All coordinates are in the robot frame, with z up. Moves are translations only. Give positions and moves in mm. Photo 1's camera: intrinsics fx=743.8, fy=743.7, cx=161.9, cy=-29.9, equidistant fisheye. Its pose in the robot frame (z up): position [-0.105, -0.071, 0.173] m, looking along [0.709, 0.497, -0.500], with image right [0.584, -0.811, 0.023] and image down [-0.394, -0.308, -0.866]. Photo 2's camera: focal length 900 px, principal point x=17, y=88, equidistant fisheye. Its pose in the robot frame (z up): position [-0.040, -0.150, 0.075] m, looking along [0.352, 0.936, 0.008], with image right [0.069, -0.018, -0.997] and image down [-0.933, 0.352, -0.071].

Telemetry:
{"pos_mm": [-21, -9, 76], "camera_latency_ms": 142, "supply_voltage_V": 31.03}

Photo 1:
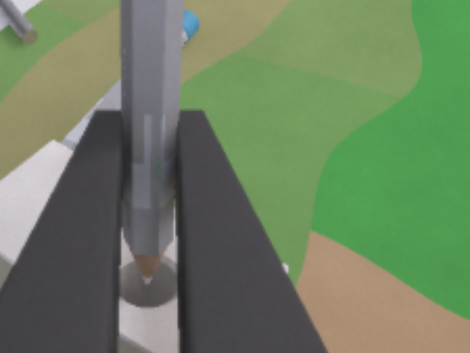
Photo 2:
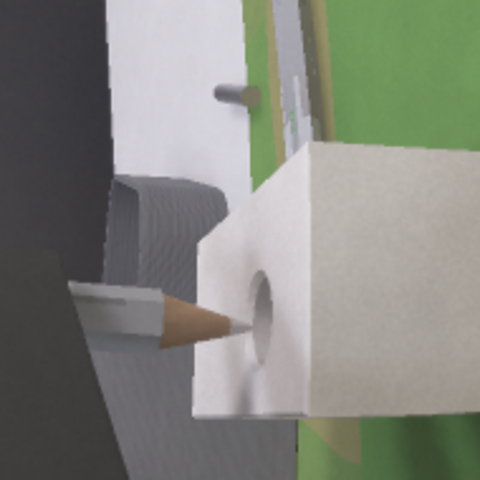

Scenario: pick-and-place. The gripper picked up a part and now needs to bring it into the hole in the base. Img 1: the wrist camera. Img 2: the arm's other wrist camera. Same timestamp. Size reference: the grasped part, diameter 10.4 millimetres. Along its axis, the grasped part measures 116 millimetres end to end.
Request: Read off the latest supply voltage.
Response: 31.03 V
